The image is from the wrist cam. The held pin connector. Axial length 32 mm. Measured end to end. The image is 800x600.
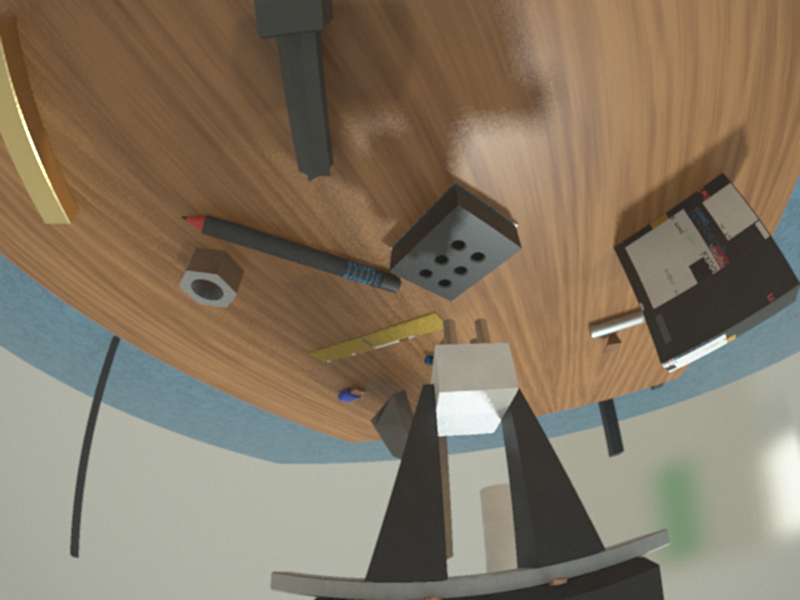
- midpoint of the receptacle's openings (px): [451, 266]
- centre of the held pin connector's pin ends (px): [460, 341]
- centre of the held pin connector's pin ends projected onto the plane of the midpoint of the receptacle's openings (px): [455, 265]

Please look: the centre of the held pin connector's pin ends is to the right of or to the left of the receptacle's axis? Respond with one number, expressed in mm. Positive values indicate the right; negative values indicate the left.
2.3

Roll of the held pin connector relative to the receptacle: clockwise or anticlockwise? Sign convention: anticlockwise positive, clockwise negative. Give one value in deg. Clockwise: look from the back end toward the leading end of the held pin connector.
35

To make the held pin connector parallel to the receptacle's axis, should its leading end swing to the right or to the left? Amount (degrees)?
right, 4 deg

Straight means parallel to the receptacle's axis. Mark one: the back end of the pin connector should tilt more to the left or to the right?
left

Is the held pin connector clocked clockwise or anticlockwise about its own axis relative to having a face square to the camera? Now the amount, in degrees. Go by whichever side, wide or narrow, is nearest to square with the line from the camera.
clockwise, 12 deg

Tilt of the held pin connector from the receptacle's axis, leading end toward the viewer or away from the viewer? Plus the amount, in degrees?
away, 5 deg

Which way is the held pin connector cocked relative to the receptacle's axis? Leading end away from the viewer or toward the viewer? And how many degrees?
away, 5 deg
